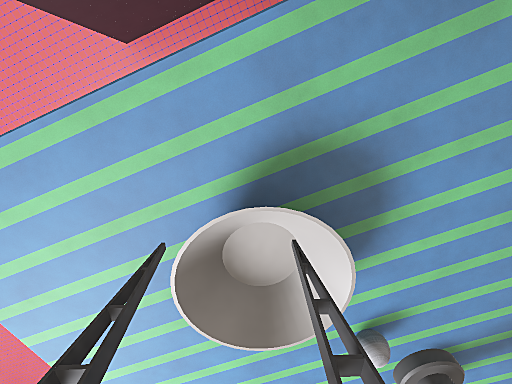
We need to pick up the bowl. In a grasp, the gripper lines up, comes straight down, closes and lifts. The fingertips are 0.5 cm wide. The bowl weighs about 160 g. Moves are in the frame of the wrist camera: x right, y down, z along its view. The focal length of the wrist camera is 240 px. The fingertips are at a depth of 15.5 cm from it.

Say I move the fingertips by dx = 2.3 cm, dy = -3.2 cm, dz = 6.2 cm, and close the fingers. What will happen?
It slips out as the fingers close.
